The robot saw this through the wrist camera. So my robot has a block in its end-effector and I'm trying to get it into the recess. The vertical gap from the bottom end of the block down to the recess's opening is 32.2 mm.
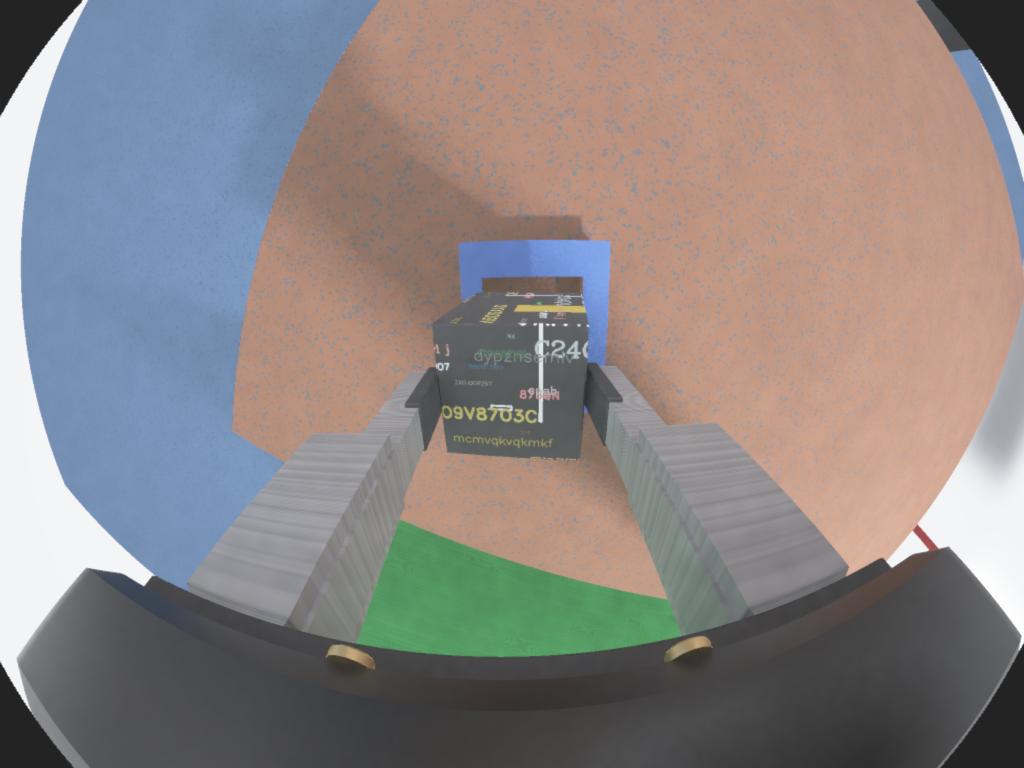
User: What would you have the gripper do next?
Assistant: Tilt the block's back end 8° right, pivoting on its leading end. Shift the block 4 mm right. Then push it straight in.
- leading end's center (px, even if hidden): [529, 342]
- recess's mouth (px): [533, 325]
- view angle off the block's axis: 18°
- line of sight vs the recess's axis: 14°
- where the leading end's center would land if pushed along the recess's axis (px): [527, 327]
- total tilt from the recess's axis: 8°
